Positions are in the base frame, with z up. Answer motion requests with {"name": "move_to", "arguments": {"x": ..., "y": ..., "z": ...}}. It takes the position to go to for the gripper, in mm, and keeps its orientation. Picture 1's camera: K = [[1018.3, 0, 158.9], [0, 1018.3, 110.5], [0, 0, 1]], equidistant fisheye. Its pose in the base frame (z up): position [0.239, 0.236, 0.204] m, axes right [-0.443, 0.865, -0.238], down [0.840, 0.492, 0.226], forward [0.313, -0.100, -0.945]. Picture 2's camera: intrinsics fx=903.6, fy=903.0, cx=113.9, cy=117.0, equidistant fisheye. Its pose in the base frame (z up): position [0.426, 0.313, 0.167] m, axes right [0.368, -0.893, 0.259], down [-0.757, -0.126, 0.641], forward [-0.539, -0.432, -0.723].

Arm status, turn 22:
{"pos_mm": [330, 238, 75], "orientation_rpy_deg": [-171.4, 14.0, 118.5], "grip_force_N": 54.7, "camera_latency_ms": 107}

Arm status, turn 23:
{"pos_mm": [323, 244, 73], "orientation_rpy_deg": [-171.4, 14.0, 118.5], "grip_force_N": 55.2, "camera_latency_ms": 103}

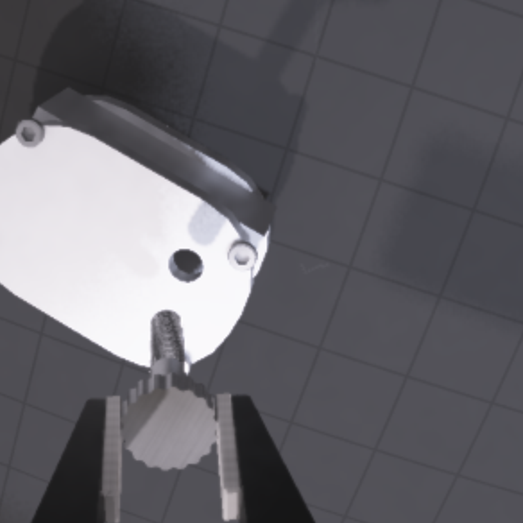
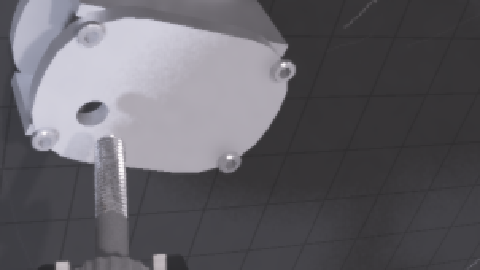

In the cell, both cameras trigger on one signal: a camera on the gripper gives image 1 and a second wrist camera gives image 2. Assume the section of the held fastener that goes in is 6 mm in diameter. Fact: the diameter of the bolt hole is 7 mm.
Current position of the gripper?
[323, 244, 73]

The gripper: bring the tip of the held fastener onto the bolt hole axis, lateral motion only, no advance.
{"name": "move_to", "arguments": {"x": 318, "y": 242, "z": 73}}

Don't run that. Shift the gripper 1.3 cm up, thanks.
{"name": "move_to", "arguments": {"x": 323, "y": 244, "z": 86}}
